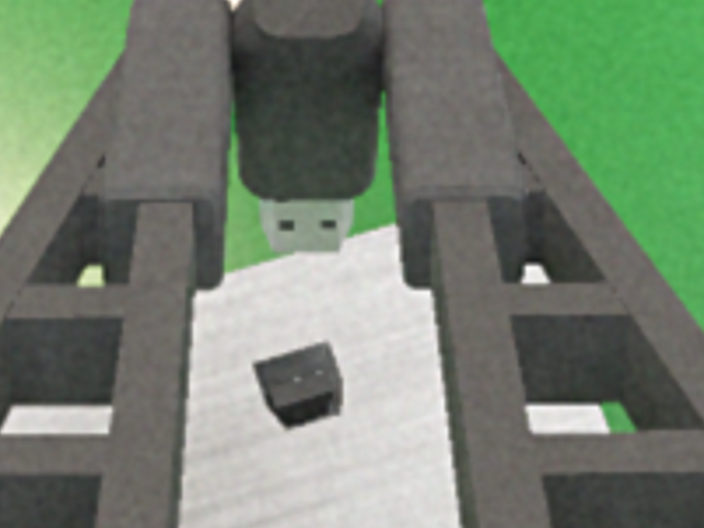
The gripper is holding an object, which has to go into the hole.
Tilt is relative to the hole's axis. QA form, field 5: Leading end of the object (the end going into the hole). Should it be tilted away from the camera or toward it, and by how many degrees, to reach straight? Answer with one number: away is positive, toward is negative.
6°
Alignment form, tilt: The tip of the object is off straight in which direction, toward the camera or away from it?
The tip is off straight by 6° toward the camera.
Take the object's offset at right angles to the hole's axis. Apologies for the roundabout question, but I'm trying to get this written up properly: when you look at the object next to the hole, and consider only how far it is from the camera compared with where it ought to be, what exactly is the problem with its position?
It's too far from the camera
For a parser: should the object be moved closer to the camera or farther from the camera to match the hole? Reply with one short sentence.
It should be moved closer to the camera.
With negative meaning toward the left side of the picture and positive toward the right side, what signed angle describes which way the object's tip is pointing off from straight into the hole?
+5°
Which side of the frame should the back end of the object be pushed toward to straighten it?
Right
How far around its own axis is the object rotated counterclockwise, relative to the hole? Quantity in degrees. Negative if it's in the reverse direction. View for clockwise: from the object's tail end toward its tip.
-18
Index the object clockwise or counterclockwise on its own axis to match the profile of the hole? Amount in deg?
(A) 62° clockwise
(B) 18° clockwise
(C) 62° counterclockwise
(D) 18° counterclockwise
D
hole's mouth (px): (302,386)
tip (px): (306,216)
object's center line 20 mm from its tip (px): (307,101)
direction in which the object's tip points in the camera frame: [0.02, 0.56, 0.83]
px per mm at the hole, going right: 9.9
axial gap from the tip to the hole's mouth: 34.8 mm
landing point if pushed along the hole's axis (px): (282,329)
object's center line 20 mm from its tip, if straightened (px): (323,130)
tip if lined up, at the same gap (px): (329,282)
